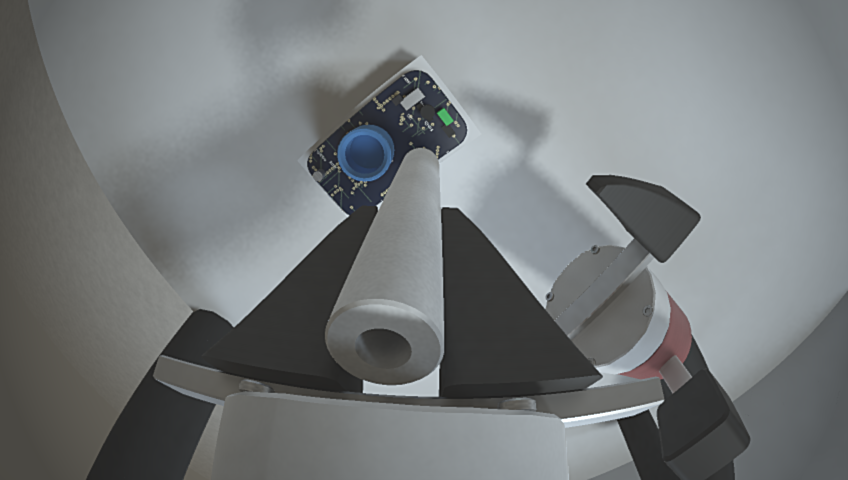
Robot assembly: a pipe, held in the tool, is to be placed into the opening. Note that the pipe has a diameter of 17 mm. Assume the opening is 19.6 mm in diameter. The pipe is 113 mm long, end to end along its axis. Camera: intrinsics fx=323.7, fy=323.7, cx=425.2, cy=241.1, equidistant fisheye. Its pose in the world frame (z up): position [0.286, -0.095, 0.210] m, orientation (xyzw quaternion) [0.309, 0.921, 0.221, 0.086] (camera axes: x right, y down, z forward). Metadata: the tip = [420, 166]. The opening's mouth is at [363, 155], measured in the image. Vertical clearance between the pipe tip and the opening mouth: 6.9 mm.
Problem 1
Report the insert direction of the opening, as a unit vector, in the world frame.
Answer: [0.00, 0.00, -1.00]
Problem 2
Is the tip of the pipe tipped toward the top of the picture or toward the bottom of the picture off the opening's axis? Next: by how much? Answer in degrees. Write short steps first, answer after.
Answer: Tip at [420, 166]
50 mm back along its center line: [413, 201]
If it were straight, that would be at [414, 205]
The difference has a component of 4.3 px toward the top of the picture
At about 3.0 px/mm, that's 4.3 / 3.0 = 1.4 mm
Its rear end leans asin(1.4 / 50) = 2° that way, so its tip points toward the bottom of the picture
Answer: 2° down
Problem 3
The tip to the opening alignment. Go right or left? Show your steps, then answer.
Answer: Tip at [420, 166], opening at [363, 155]
Gap along the axis ≈ 6.9 mm
Pushed straight in, it lands at [421, 162]
Its miss has a component of 57.5 px right
Scale that way ≈ 2.08 px/mm
Offset = 57.5 / 2.08 = 27.6 mm
Answer: Left
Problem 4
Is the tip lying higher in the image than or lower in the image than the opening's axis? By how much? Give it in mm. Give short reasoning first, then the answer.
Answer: Tip at [420, 166], opening at [363, 155]
Gap along the axis ≈ 6.9 mm
Pushed straight in, it lands at [421, 162]
Its miss has a component of 8.2 px toward the bottom of the picture
Scale that way ≈ 2.02 px/mm
Offset = 8.2 / 2.02 = 4.1 mm
Answer: 4.1 mm lower
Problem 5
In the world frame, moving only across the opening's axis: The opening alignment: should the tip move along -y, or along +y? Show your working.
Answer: Move right ≈ -27.6 mm, along [-0.79, 0.61, 0.00]
Move toward the bottom of the picture ≈ -4.1 mm, along [0.61, 0.79, 0.00]
y: -27.6 × 0.61 + -4.1 × 0.79 = -20.1 mm
Answer: -y
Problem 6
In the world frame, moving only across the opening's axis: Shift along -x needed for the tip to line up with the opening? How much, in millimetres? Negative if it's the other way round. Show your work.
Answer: Move right ≈ -27.6 mm, along [-0.79, 0.61, 0.00]
Move toward the bottom of the picture ≈ -4.1 mm, along [0.61, 0.79, 0.00]
x: -27.6 × -0.79 + -4.1 × 0.61 = 19.3 mm
Answer: -19.3
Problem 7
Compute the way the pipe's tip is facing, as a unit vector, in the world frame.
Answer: [0.01, 0.03, -1.00]
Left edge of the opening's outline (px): [344, 156]
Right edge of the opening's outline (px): [383, 154]
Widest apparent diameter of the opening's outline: 40 px
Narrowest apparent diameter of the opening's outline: 39 px
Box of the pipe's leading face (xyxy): [402, 148, 439, 184]
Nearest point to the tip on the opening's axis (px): [360, 158]
